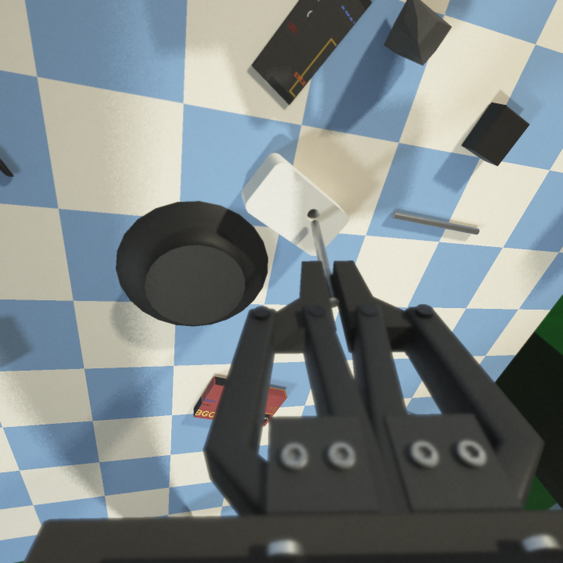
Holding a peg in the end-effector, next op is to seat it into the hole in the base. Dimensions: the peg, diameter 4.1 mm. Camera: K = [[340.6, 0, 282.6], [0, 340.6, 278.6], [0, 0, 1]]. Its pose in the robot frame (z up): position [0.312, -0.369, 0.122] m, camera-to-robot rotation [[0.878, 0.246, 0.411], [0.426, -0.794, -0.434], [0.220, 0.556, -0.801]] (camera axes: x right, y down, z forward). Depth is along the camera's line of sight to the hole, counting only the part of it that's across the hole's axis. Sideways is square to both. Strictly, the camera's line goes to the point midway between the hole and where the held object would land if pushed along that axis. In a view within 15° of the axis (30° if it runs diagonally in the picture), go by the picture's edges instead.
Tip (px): (314, 223)
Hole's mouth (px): (313, 214)
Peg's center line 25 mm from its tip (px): (320, 248)
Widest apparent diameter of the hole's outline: 12 px
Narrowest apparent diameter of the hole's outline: 10 px
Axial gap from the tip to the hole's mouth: 2.6 mm
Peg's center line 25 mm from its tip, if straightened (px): (332, 249)
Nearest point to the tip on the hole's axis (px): (314, 217)
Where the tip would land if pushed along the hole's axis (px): (313, 221)
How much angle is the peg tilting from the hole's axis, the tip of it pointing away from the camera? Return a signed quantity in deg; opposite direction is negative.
8
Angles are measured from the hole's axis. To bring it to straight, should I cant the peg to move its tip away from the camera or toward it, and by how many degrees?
Tip toward the camera, 8°
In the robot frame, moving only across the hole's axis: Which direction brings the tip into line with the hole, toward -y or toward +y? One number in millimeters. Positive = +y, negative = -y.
2.9
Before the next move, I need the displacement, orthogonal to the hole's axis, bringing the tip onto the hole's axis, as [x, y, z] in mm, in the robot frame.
[-1.8, 2.9, 0.0]
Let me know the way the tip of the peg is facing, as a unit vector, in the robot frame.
[0.19, 0.07, -0.98]
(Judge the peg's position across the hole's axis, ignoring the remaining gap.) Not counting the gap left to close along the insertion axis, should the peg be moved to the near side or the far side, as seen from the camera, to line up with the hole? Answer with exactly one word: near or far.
near
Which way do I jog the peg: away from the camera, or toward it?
toward
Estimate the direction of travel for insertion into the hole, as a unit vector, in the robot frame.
[0.00, 0.00, -1.00]
